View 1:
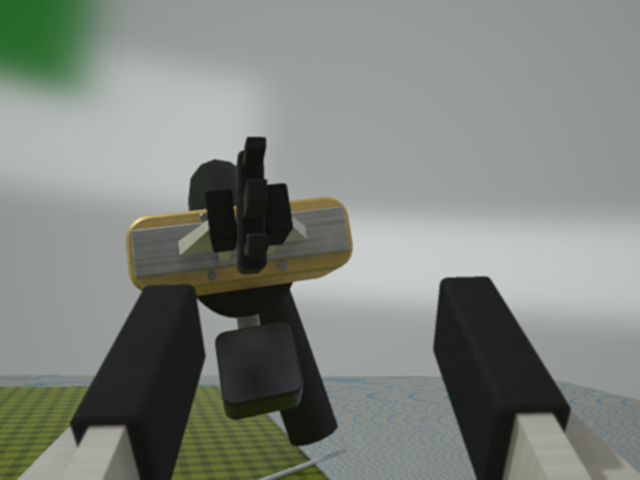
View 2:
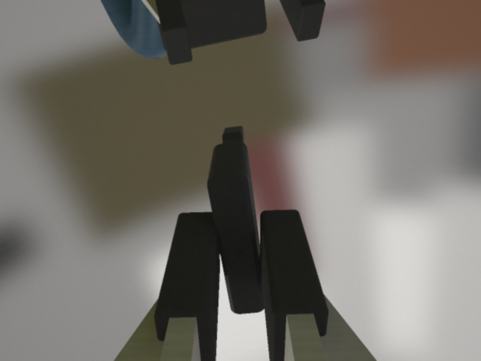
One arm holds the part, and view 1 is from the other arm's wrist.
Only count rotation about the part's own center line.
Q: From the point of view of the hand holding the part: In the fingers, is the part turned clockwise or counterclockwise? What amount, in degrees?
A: Counterclockwise, 6°
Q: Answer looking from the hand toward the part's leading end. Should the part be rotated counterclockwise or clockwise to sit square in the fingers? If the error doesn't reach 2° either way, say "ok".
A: Clockwise
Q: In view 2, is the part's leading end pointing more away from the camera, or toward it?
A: Away
